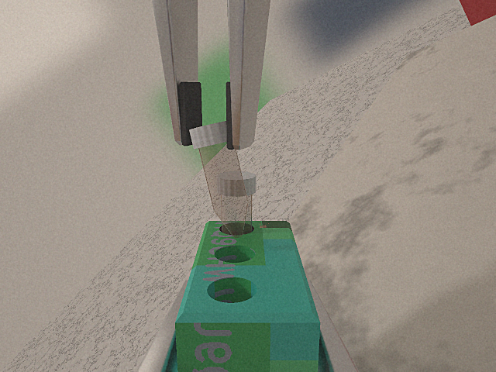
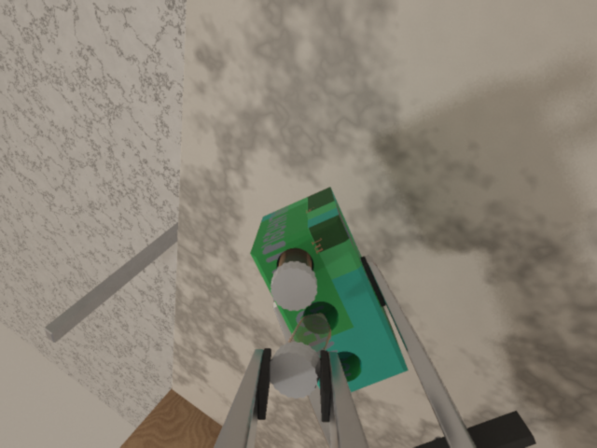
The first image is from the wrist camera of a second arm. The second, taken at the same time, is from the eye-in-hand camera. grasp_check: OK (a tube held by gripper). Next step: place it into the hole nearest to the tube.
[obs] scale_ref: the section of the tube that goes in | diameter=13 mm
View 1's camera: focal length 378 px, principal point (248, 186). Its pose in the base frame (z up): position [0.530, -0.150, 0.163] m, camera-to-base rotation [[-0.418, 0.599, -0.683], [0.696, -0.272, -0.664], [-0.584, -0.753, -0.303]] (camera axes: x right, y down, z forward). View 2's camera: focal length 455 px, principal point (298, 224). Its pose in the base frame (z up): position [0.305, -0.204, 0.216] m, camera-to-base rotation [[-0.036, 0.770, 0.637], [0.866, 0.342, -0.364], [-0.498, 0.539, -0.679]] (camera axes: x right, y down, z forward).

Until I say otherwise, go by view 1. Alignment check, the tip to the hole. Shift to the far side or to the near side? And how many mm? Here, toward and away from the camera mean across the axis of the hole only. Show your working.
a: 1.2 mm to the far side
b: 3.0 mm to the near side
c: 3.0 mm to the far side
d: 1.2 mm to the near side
View 1: tip at (238, 236), hole at (234, 253)
View 2: tip at (320, 316), hole at (320, 317)
Let g be the gap along the axis, d the offset away from view 1's camera, and s the offset to the right in view 1
s ≈ 1.3 mm
In view 1 it looks 6.1 mm out along the axis: 0.91 g + 0.42 d = 6.1
In view 2 it looks -0.4 mm out along the axis: 0.46 g - 0.82 d - 0.33 s = -0.4
Solving: g = 5.3 mm, d = 3.0 mm
So: b
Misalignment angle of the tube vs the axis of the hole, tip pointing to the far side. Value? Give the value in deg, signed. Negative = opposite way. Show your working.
If it were straight, the tube would be seen about 68° from end-on
It's seen about 75° from end-on
Its rear end leans 75 - 68 = 7° to the far side, so its tip points to the near side
So: -7
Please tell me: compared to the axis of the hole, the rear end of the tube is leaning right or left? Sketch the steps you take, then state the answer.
Tip at (238, 236)
30 mm back along its center line: (219, 156)
If it were straight, that would be at (237, 155)
The difference has a component of 18.7 px left
At about 2.85 px/mm, that's 18.7 / 2.85 = 6.6 mm
Its rear end leans asin(6.6 / 30) = 13° that way, so its tip points right
So: left
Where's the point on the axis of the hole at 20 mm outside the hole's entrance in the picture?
(234, 200)
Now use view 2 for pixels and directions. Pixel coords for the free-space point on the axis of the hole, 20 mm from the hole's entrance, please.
(322, 343)
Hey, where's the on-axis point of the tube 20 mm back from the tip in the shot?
(308, 341)
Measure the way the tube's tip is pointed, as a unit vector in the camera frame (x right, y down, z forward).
[0.26, -0.25, 0.93]
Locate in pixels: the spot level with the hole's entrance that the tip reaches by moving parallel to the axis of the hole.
(320, 310)
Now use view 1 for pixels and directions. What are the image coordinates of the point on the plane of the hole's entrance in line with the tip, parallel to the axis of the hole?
(238, 250)
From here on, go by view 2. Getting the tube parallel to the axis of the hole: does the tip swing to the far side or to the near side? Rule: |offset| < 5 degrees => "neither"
neither
